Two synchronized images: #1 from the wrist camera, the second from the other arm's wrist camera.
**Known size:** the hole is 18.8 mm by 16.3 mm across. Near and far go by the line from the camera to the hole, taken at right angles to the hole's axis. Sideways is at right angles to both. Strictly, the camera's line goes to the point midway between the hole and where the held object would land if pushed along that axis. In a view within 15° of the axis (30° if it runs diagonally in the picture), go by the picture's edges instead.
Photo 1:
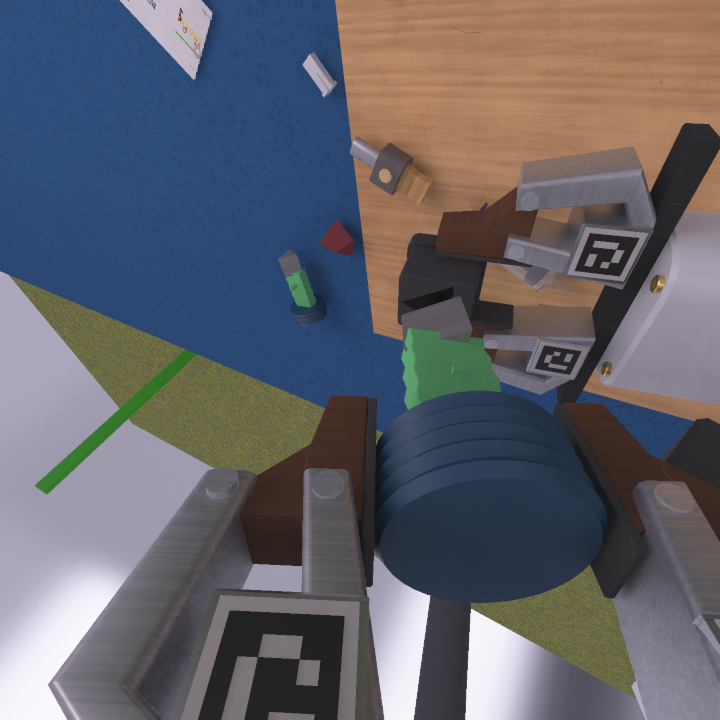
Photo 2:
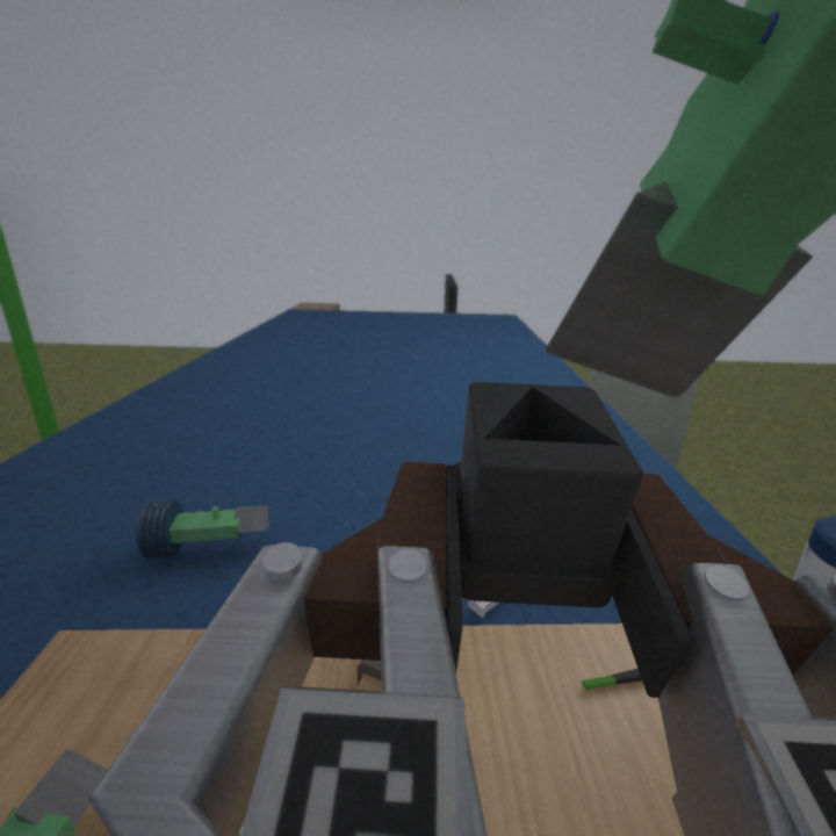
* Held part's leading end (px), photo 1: [434, 319]
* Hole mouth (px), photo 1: [433, 307]
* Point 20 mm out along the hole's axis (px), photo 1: [420, 349]
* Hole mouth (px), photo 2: [544, 421]
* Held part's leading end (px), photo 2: [607, 351]
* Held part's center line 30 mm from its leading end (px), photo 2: [800, 82]
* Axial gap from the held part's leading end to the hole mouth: 12.2 mm
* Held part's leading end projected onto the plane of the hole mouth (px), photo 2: [586, 431]
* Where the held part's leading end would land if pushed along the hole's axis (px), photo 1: [442, 294]

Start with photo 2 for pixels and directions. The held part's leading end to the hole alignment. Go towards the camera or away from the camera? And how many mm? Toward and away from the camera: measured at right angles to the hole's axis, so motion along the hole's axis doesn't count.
Away, 0.2 mm

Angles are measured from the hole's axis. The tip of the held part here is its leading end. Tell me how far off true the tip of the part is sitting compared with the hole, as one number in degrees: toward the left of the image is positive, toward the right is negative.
18°

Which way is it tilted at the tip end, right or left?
left

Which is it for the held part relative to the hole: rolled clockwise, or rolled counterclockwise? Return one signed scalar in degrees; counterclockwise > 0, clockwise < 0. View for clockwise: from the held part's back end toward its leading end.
-8

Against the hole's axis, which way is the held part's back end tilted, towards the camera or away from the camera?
Towards

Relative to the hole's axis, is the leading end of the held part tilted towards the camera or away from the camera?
Away
